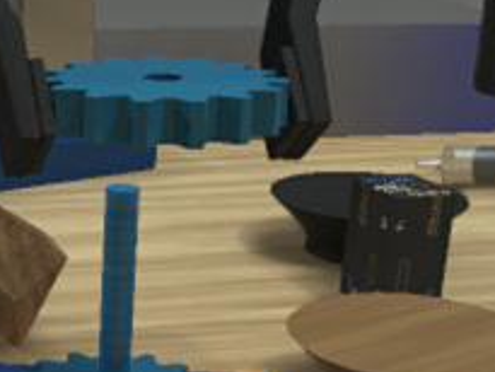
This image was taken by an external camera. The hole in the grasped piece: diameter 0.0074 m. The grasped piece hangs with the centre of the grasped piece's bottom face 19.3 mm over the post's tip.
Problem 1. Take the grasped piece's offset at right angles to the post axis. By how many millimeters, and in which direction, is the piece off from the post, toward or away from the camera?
25.5 mm toward the camera
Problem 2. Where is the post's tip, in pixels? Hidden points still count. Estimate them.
(122, 187)
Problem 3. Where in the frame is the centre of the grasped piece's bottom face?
(160, 121)
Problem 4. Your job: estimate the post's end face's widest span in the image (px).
34
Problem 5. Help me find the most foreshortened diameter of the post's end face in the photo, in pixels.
9
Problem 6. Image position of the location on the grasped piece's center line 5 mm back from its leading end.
(161, 93)
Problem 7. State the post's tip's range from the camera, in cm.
27.8 cm
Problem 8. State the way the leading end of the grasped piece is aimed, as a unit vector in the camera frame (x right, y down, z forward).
[0.00, 0.91, 0.41]
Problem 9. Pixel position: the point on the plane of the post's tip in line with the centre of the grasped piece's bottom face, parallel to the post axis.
(154, 222)
